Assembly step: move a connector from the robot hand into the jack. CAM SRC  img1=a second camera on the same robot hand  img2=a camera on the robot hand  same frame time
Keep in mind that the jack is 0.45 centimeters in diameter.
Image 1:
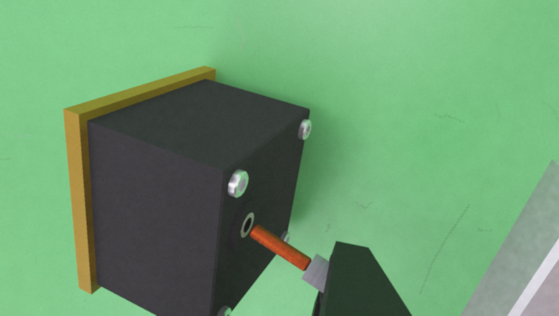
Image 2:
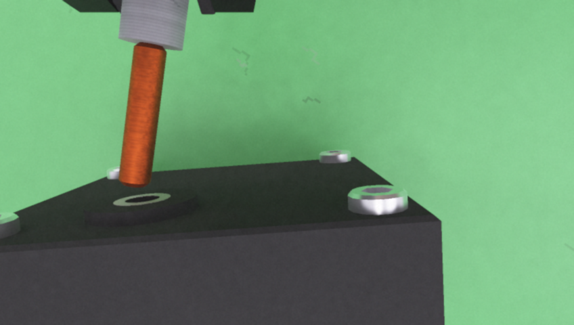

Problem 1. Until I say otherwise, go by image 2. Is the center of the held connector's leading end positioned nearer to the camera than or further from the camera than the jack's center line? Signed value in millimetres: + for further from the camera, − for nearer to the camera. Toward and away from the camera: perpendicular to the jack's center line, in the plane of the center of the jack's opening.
-1
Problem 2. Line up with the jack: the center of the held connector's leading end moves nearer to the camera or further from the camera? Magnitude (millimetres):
further, 1 mm
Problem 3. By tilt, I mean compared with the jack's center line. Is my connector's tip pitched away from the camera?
Yes.
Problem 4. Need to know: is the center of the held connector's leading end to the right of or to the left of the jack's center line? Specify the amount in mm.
left, 1 mm
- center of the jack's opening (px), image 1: [247, 224]
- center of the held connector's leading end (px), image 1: [252, 229]
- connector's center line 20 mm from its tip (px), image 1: [315, 270]
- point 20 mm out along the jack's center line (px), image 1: [314, 252]
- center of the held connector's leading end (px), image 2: [134, 184]
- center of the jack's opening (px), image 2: [142, 199]
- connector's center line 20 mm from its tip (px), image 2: [153, 28]
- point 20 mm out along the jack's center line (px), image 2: [124, 46]
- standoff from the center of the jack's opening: 2 mm
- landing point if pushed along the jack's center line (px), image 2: [136, 201]
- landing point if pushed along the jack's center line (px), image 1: [245, 226]
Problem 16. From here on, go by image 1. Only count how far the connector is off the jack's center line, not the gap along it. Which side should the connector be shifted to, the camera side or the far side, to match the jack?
The far side, 1 mm.
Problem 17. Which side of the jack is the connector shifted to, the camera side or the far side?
The camera side, 1 mm.
